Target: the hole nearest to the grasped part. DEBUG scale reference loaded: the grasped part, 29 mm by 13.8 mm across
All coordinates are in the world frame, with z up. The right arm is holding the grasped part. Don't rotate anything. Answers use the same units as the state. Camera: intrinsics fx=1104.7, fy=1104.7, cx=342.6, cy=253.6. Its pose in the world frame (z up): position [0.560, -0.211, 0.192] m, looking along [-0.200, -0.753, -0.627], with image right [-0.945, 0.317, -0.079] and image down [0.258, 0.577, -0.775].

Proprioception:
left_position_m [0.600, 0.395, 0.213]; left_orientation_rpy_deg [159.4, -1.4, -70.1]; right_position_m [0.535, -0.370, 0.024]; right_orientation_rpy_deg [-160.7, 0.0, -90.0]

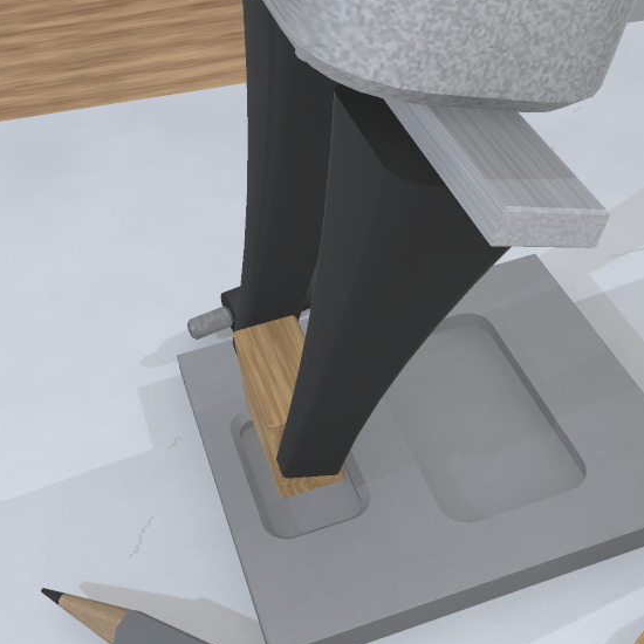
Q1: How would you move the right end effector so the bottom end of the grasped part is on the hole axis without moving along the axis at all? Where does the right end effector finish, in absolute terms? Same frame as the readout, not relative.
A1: [0.535, -0.370, 0.024]
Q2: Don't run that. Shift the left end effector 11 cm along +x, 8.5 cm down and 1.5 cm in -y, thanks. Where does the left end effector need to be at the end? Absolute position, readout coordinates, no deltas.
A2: [0.710, 0.380, 0.128]
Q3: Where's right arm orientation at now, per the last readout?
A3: [-160.7, 0.0, -90.0]
